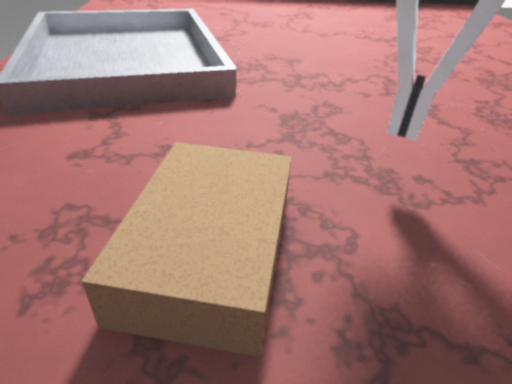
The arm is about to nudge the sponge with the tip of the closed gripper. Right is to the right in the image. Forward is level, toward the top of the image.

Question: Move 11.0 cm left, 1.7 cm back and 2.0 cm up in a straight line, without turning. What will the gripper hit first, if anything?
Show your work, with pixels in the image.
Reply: Path of the gripper's tip: (401, 135) to (223, 110)
Height above the table: 3.4 cm to 5.4 cm
Nothing is in the way.
Answer: Nothing
